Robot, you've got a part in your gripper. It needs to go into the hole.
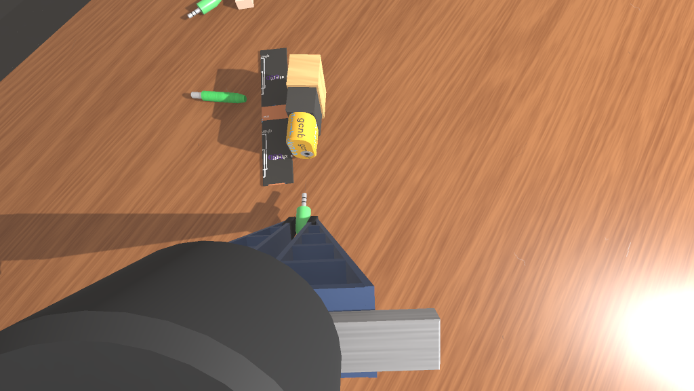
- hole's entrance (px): (307, 153)
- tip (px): (304, 193)
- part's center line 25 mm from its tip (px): (303, 222)
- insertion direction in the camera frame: [0.04, -0.96, 0.28]
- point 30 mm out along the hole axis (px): (303, 190)
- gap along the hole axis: 31.1 mm
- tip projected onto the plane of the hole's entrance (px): (307, 155)

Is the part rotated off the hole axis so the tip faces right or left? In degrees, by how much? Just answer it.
left, 2°

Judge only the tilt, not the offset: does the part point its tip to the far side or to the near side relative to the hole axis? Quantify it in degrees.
far side, 17°

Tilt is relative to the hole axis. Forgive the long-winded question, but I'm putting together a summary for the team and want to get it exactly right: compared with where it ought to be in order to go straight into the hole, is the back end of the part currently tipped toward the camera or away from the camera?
Toward

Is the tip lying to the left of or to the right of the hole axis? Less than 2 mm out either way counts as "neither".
neither

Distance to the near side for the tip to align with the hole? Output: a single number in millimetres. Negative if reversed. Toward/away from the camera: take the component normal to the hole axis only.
3.4

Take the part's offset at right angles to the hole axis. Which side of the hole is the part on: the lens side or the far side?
the far side
